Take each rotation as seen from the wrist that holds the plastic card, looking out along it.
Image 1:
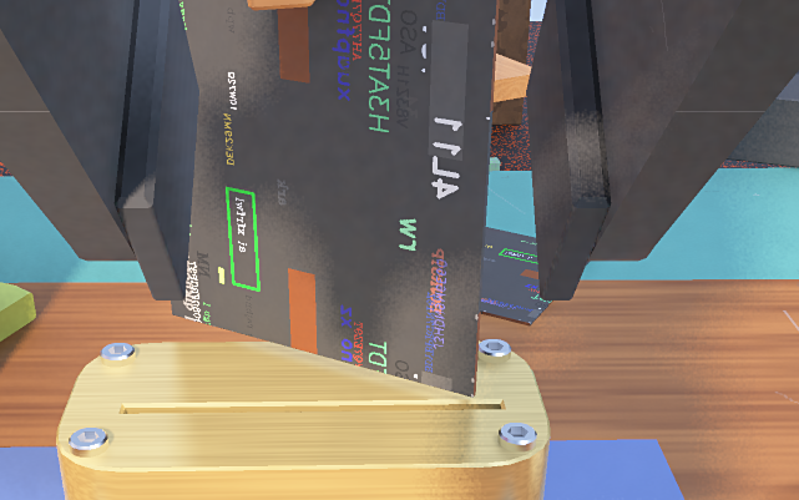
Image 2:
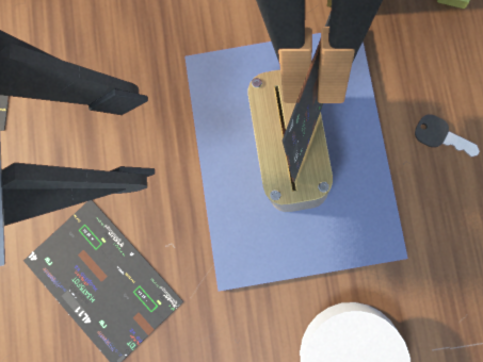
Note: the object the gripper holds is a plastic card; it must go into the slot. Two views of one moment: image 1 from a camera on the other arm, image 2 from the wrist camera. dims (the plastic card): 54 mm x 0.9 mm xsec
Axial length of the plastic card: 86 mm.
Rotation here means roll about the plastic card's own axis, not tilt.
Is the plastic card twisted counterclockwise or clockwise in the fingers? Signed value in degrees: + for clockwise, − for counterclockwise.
20

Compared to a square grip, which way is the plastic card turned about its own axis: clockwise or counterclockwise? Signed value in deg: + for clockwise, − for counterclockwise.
20
